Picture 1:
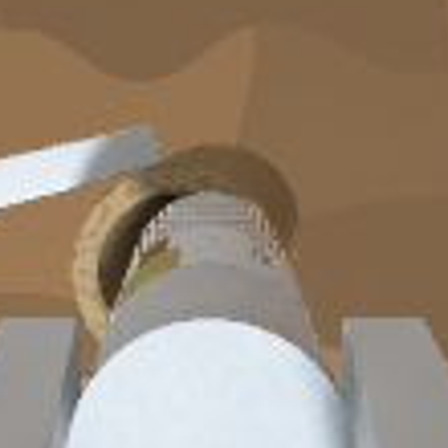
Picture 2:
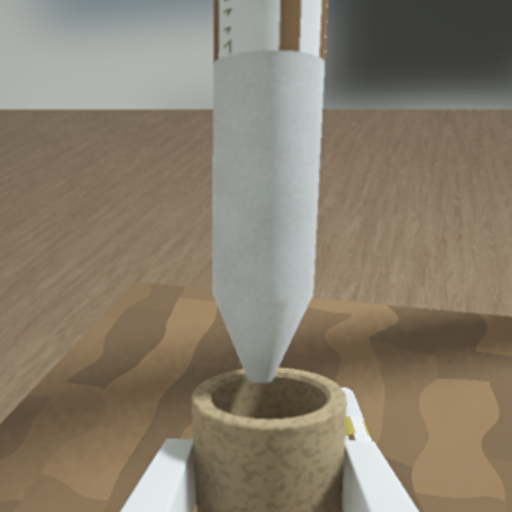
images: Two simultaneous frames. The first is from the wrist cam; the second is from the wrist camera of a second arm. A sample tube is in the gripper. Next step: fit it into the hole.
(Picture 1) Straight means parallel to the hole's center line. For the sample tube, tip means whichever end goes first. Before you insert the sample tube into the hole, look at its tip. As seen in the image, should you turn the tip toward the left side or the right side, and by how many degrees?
The right side, 6 degrees
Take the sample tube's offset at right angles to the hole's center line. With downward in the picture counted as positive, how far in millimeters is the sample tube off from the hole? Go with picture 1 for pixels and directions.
-3.3 mm
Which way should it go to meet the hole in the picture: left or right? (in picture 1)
Left
